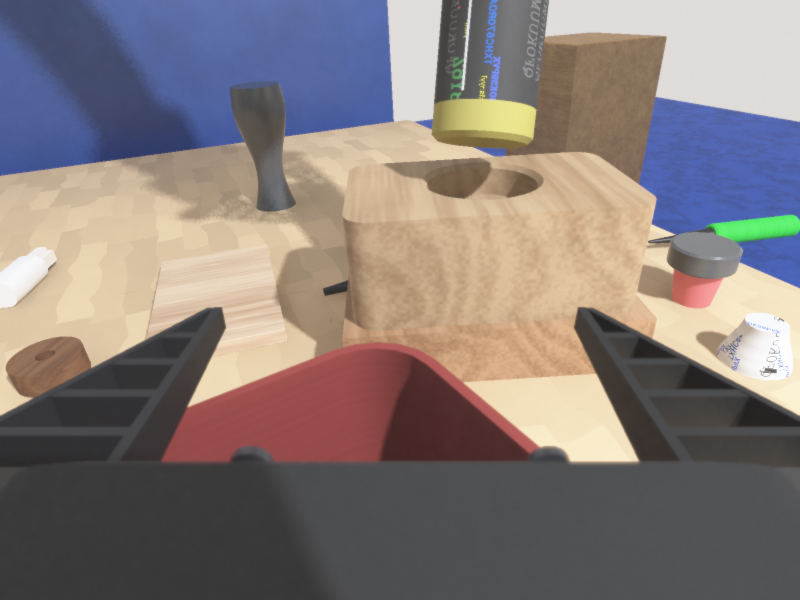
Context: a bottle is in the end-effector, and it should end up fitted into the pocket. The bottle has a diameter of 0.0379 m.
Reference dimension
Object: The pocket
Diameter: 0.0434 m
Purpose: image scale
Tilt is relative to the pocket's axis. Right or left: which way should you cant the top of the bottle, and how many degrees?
Left, 4 degrees
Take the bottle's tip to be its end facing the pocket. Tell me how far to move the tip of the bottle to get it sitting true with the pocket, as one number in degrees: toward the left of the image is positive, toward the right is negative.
-4°
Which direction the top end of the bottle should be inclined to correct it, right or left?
It should be inclined to the left.
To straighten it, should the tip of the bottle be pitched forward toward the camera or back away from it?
The tip should be pitched back away from the camera.
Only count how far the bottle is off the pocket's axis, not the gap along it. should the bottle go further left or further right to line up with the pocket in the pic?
further right
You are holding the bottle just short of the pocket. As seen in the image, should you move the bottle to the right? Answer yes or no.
Yes
